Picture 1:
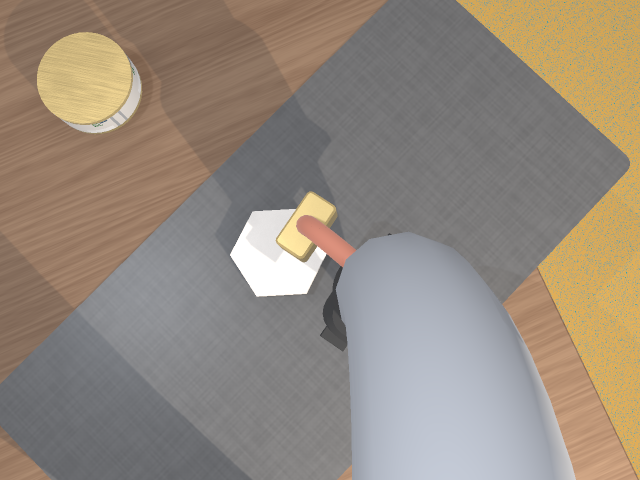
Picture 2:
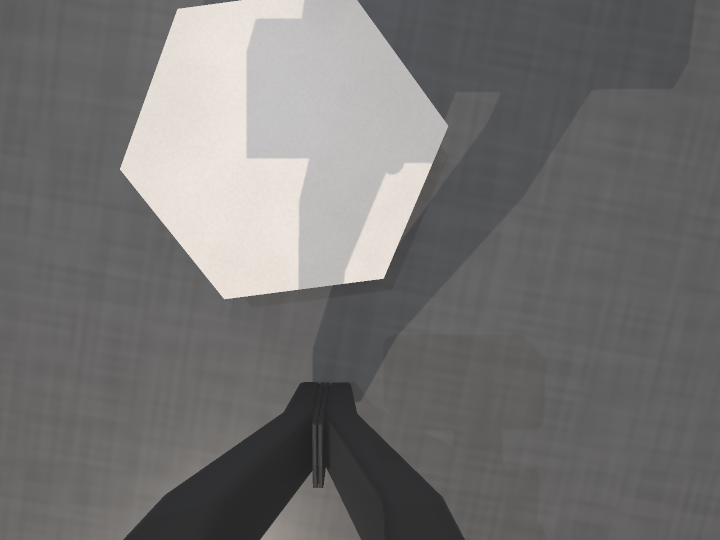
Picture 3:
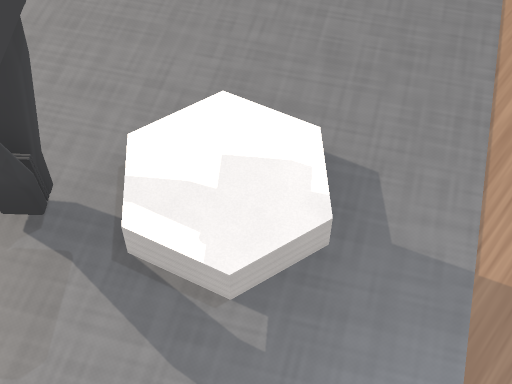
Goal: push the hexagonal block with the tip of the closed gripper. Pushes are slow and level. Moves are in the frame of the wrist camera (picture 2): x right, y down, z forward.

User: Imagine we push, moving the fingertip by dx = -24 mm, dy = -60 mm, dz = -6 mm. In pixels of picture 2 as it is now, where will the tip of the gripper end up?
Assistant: (243, 211)

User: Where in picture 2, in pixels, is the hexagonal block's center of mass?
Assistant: (288, 153)

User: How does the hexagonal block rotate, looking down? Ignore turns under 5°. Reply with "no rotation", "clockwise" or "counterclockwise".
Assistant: clockwise
